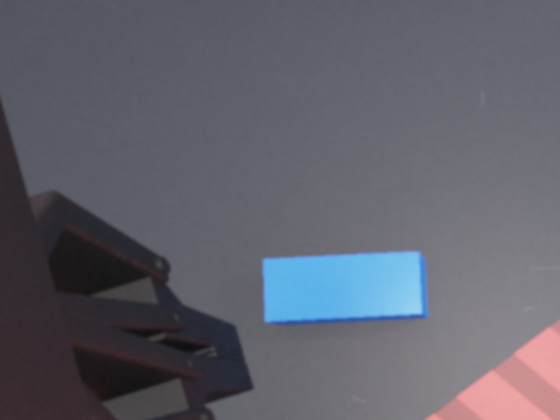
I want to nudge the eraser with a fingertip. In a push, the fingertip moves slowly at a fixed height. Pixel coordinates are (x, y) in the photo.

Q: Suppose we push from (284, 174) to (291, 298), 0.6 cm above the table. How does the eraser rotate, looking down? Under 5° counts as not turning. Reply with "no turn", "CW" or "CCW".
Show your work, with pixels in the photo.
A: In the photo, it goes mostly down.
The center of mass is at (347, 289).
The push's line passes left of the center of mass.
Pushing down, left of the center of mass, turns it counterclockwise.
Answer: CCW
